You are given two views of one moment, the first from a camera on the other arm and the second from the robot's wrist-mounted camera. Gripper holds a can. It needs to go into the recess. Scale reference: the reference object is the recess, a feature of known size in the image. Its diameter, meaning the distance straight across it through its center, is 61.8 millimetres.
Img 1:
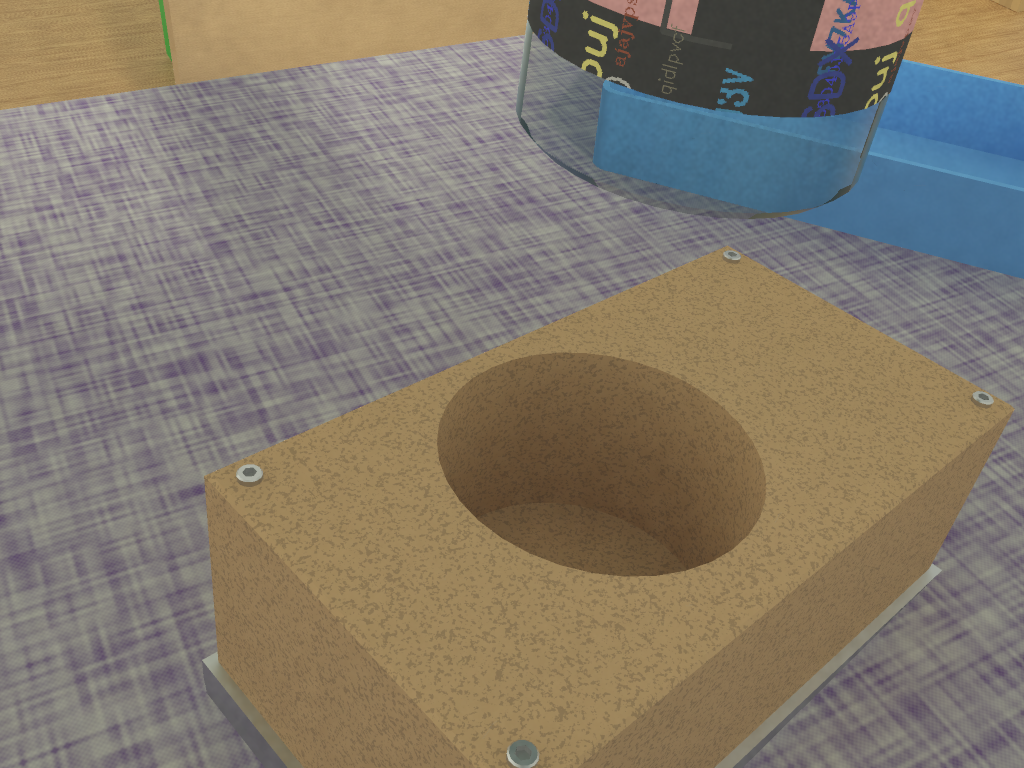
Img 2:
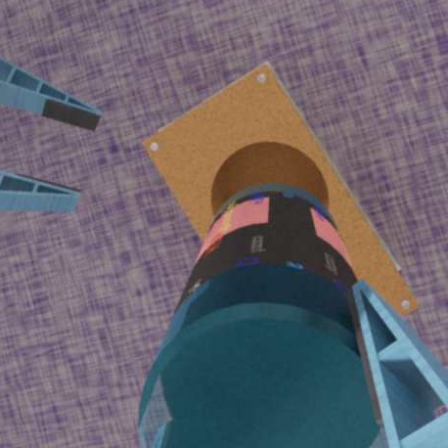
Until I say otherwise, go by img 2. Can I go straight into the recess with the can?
Yes. It's lined up and straight, so guide it straight in.
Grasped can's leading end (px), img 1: (684, 139)
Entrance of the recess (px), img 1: (602, 450)
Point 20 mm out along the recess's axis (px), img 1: (622, 365)
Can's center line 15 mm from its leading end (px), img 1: (708, 43)
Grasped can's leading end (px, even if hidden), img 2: (273, 247)
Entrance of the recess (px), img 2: (269, 199)
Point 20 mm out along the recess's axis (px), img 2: (268, 210)
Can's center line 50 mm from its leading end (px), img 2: (272, 307)
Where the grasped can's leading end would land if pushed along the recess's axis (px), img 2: (274, 205)
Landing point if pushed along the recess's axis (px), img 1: (612, 440)
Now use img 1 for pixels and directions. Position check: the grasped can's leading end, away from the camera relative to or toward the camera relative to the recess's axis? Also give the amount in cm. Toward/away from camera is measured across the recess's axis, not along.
Away, 0.36 cm
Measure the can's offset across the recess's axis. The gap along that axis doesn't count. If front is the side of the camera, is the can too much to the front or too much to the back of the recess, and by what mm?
Too much to the back, 3.6 mm.
